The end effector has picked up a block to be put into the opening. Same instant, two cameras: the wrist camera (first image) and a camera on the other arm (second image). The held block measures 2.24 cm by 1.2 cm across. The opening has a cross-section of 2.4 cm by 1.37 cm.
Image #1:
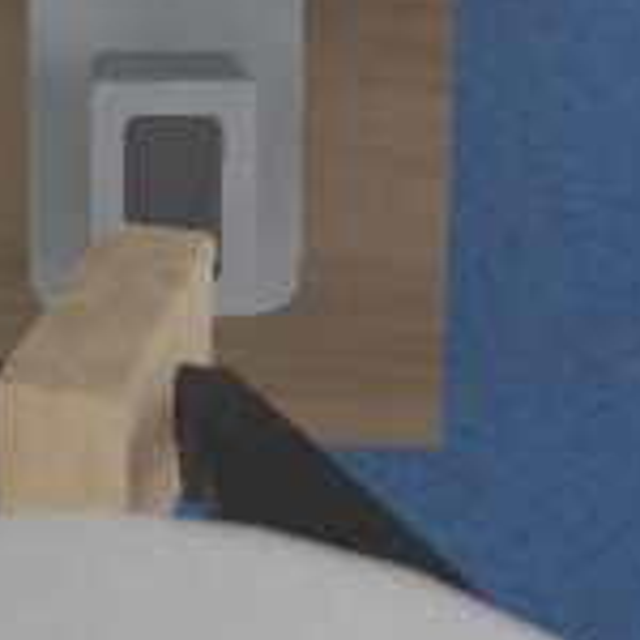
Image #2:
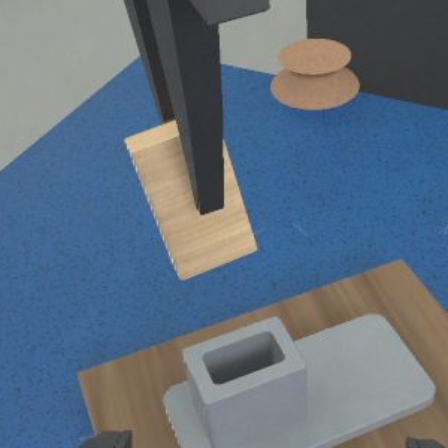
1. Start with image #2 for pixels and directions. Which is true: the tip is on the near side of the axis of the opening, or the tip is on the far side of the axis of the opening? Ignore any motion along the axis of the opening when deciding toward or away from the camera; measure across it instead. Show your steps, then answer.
Image #2: tip at [214, 256], opening at [243, 357]
Image #1: tip at [157, 323], opening at [173, 199]
Let g be the gap along the axis, d the offset away from image #2's camera, and s the offset to the right in image #2
s ≈ -4.4 mm
In image #2 it looks 28.3 mm out along the axis: 0.63 g + 0.78 d + 0.01 s = 28.3
In image #1 it looks -4.5 mm across the axis (right is positive): -0.89 d + 0.46 s = -4.5
Solving: g = 41.5 mm, d = 2.8 mm
Final answer: Far side
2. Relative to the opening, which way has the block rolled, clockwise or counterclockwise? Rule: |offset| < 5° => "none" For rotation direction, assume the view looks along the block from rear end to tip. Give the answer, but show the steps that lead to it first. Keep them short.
Across its tip, its midline runs from [176, 271] to [251, 240]
Matched to the opening, that would run from [176, 272] to [251, 240]
So it's rolled about 2° clockwise
Final answer: none
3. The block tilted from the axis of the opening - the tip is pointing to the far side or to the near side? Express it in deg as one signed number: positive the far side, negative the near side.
-13
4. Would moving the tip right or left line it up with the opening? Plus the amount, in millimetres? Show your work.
Tip at [214, 256], opening at [243, 357]
Gap along the axis ≈ 41.8 mm
Pushed straight in, it lands at [228, 352]
Its miss has a component of 14.1 px left
Scale that way ≈ 3.19 px/mm
Offset = 14.1 / 3.19 = 4.4 mm
Final answer: Right, 4.4 mm
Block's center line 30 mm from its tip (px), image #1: [81, 466]
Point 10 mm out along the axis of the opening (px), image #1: [177, 218]
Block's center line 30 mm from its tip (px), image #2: [179, 157]
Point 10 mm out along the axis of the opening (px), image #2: [240, 336]
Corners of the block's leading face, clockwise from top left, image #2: [171, 261], [245, 232], [258, 249], [181, 281]
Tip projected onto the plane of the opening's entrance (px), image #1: [145, 224]
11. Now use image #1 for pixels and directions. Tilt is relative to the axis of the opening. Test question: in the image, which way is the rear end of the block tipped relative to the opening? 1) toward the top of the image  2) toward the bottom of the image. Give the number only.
2
